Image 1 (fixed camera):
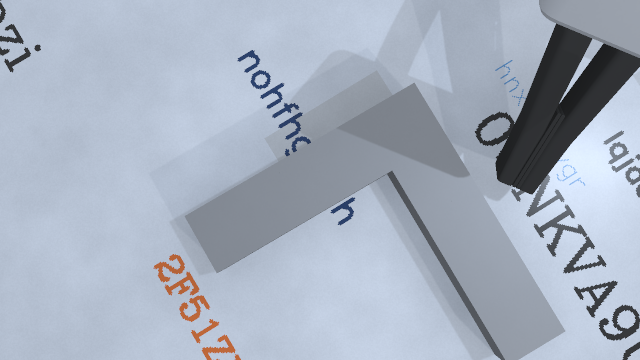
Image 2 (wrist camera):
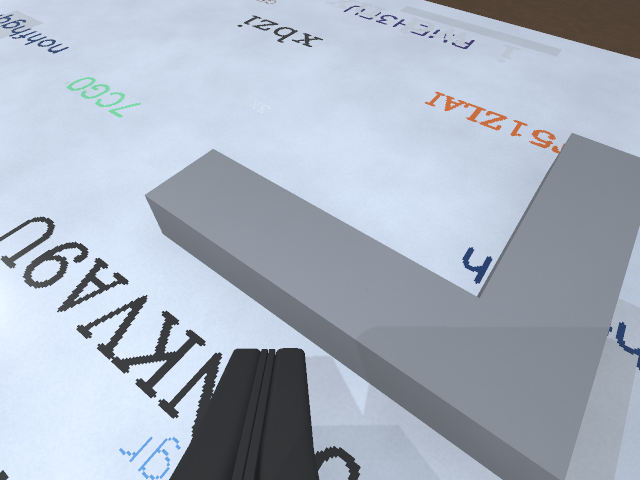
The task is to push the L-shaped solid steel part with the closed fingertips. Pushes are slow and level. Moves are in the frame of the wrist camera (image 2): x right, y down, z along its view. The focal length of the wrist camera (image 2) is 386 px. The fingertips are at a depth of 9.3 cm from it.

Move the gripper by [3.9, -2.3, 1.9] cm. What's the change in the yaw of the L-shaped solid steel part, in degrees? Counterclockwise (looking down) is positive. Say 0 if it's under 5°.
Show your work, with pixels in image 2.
The push goes from [269, 383] to [411, 280].
In image 2, it goes mostly right.
The center of mass is at [436, 266]. Projected to the push's height, it's at [438, 262].
The push's line passes through the center of mass.
Pushing right, through the center of mass, slides it with almost no turn.
Answer: 0
